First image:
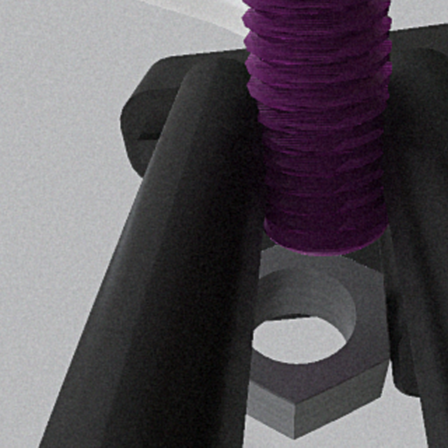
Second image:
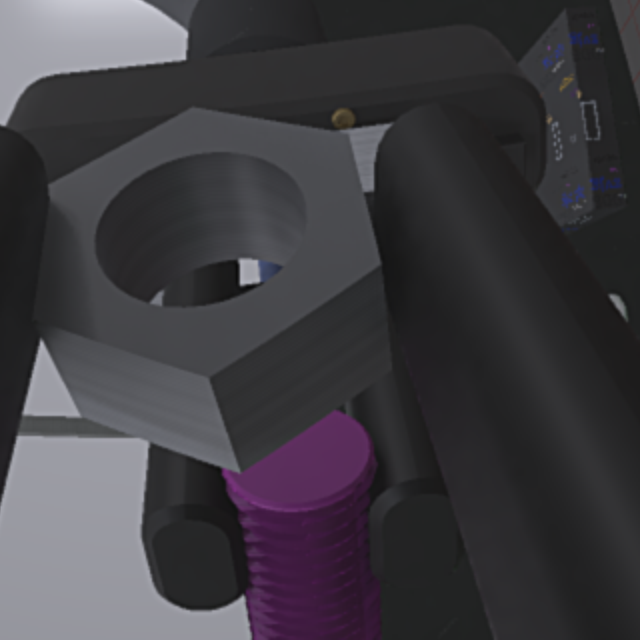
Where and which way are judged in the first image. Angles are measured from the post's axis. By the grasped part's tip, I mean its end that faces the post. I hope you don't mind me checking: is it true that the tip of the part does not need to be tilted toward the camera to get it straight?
Yes

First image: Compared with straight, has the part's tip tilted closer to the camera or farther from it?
Closer to the camera.

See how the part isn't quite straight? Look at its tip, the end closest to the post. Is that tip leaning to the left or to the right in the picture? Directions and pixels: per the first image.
Right

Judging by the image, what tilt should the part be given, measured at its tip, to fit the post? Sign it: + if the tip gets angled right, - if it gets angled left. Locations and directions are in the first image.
-3°

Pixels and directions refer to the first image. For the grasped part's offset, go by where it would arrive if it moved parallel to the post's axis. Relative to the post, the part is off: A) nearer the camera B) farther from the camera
B

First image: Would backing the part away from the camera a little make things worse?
Yes

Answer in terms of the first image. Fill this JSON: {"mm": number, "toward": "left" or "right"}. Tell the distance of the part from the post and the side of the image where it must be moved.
{"mm": 6, "toward": "right"}
